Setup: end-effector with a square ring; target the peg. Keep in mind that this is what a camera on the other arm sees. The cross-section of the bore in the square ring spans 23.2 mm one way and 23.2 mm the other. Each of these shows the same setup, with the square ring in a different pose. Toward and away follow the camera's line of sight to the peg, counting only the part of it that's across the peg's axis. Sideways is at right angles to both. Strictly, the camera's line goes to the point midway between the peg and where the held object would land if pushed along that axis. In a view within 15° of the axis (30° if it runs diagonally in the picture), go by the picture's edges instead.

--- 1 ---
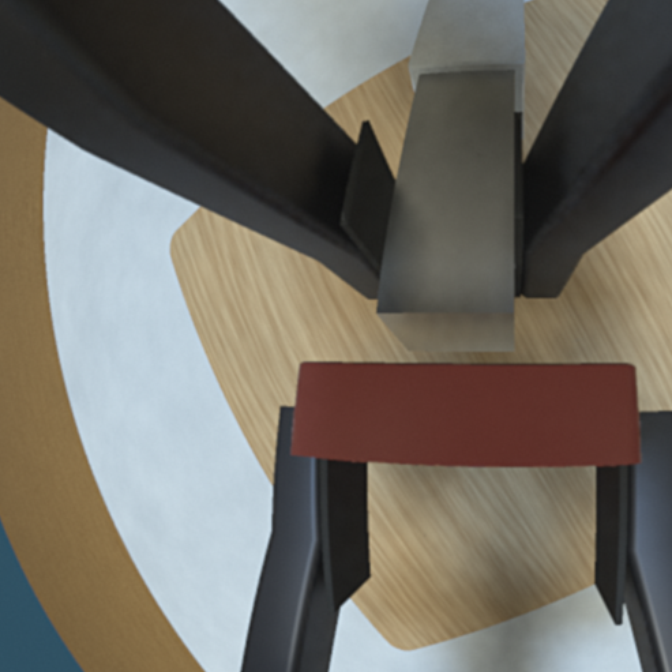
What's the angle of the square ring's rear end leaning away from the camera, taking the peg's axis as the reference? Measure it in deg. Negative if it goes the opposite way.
0
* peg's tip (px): (452, 334)

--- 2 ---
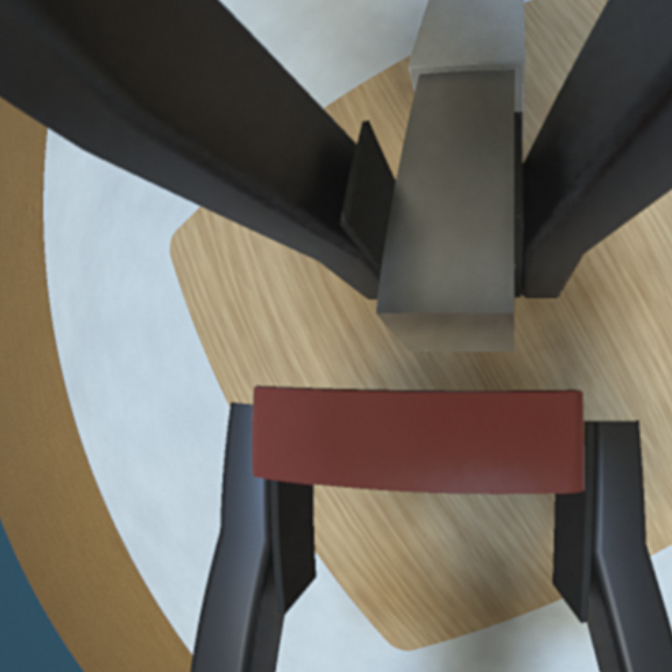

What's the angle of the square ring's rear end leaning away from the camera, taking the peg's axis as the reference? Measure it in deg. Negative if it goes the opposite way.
+7
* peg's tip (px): (452, 334)

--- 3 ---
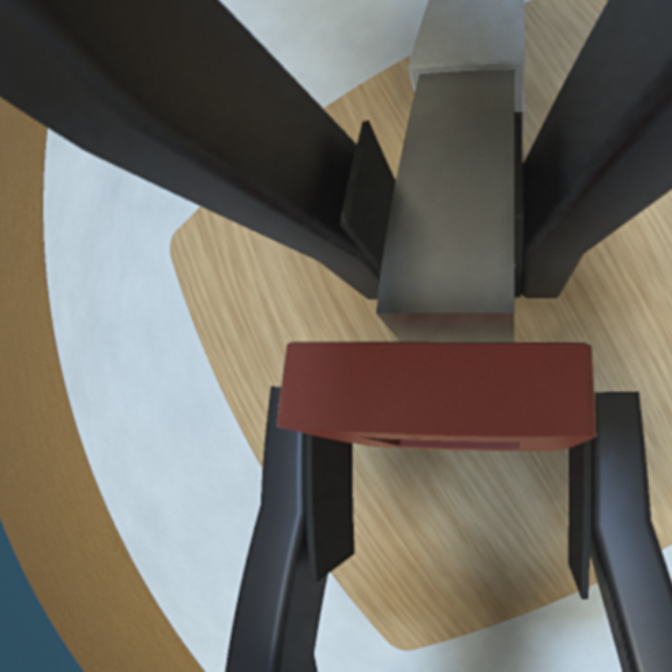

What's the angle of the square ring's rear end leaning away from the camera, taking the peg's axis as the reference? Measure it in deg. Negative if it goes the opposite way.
0
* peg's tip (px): (452, 334)

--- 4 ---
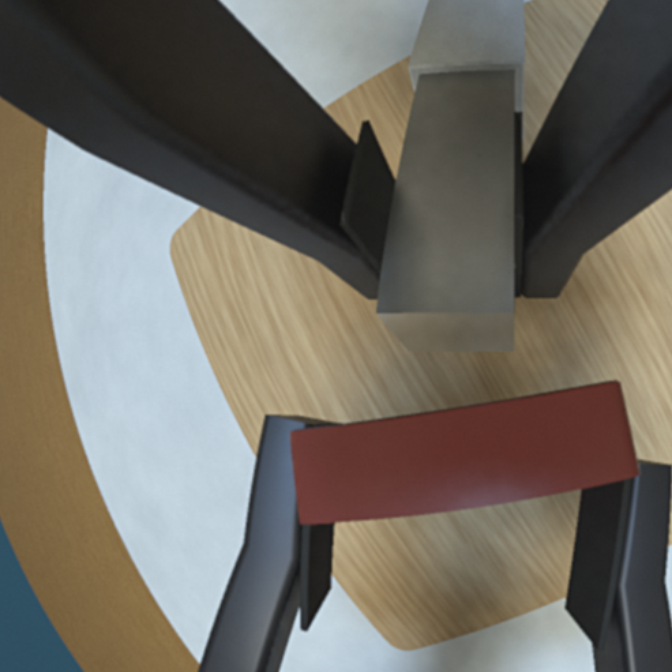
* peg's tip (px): (452, 334)

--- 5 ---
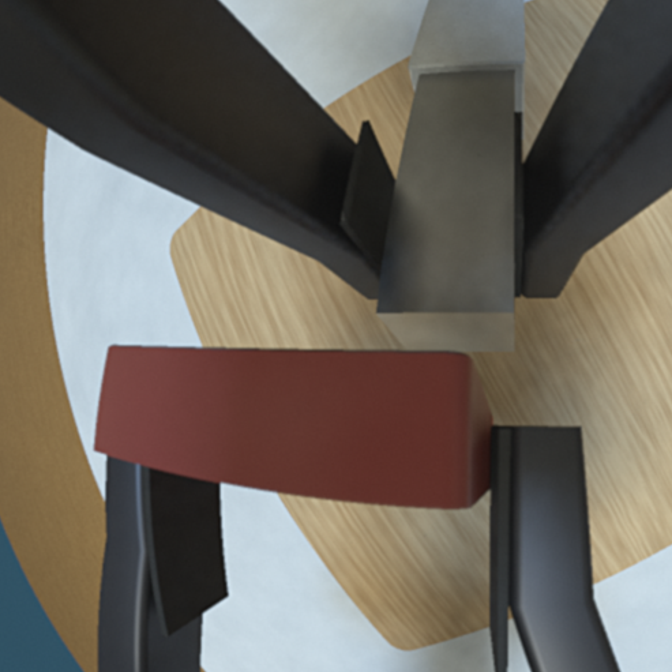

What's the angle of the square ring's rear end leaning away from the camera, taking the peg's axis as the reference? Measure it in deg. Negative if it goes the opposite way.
0
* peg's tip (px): (452, 334)

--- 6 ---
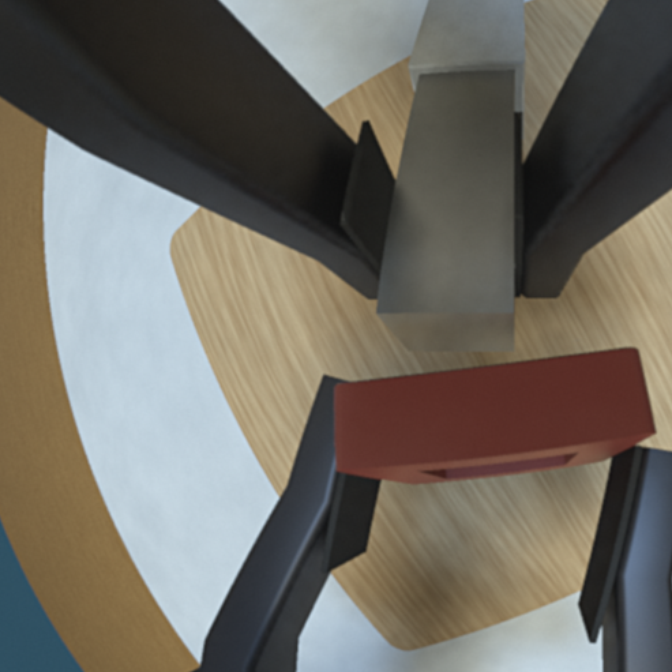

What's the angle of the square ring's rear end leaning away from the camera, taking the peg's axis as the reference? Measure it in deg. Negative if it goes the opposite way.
-5
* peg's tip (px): (452, 334)

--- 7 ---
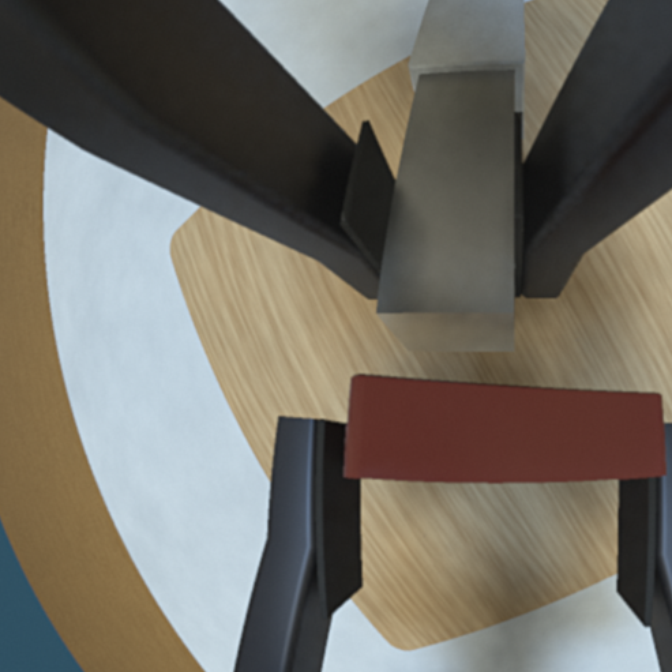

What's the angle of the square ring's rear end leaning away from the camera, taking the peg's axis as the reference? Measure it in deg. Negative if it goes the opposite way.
0
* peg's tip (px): (452, 334)

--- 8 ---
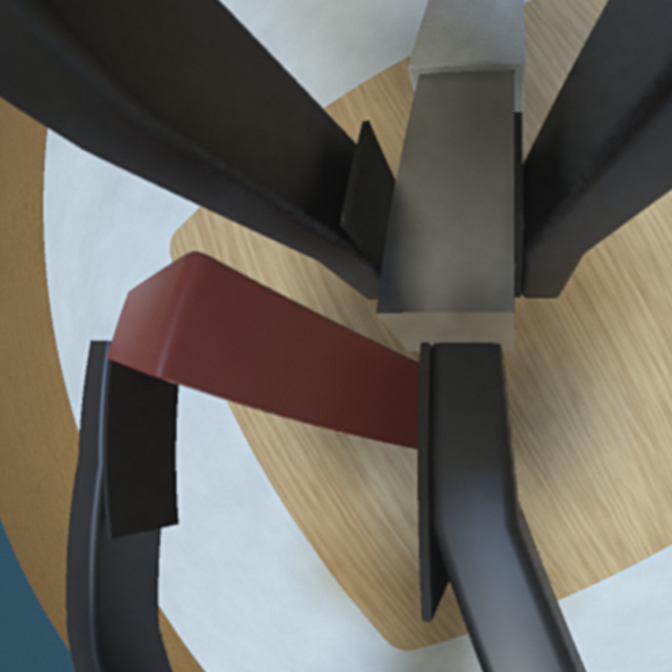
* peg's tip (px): (452, 334)
